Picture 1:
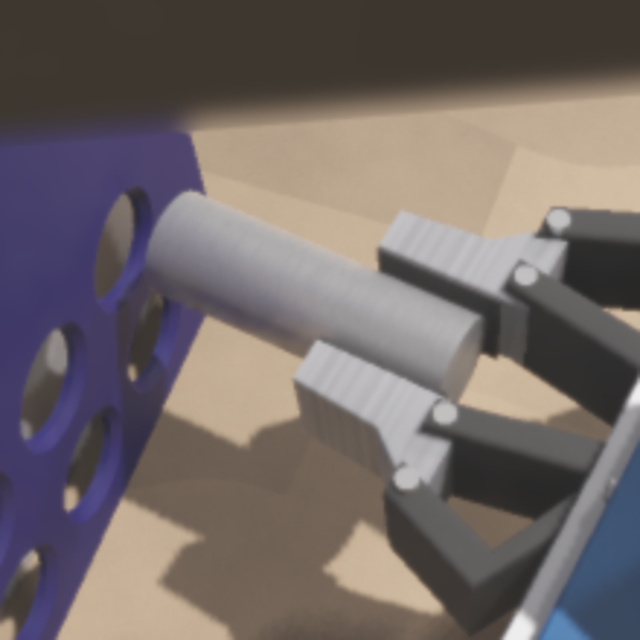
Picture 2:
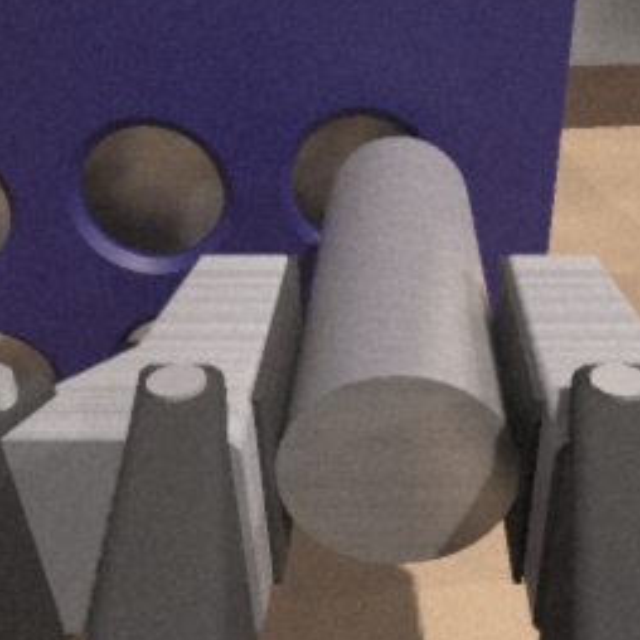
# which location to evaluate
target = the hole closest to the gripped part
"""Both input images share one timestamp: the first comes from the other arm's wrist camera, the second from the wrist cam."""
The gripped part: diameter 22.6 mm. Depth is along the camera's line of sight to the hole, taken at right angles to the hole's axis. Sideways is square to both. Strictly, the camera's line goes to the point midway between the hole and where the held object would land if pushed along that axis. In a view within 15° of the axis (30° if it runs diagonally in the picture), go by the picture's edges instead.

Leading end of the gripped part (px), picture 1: (175, 242)
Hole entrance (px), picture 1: (124, 250)
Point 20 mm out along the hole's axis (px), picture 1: (214, 274)
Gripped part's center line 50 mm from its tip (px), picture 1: (386, 336)
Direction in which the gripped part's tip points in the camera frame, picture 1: [-0.89, -0.41, 0.19]
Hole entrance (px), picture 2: (359, 187)
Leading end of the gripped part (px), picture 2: (398, 206)
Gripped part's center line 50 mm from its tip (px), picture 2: (398, 376)
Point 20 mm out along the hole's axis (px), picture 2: (376, 233)
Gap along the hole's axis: 9.2 mm
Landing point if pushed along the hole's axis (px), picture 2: (389, 186)
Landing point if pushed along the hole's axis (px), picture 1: (134, 231)
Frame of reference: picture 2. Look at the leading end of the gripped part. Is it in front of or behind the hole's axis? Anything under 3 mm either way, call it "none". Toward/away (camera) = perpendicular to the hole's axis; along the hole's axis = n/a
none
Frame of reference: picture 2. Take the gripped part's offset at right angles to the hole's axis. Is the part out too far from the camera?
Yes
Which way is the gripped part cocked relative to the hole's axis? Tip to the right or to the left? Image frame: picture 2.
Right
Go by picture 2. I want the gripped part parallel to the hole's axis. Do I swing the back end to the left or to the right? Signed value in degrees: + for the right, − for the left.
9.0
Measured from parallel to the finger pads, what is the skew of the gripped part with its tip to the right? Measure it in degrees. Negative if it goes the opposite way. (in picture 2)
0.0
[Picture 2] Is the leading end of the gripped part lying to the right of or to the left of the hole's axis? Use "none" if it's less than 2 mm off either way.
Right
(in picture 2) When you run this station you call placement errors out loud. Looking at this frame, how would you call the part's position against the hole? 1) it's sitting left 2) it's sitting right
2
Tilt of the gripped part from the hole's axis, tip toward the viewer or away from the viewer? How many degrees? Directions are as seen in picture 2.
Away, 3.4°
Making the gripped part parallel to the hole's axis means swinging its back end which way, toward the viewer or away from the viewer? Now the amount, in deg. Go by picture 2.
Away, 3.4°
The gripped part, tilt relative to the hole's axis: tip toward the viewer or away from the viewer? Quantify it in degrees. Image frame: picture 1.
Away, 4.9°
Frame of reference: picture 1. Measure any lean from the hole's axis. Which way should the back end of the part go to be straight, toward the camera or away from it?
Away from the camera, by 4.9°.
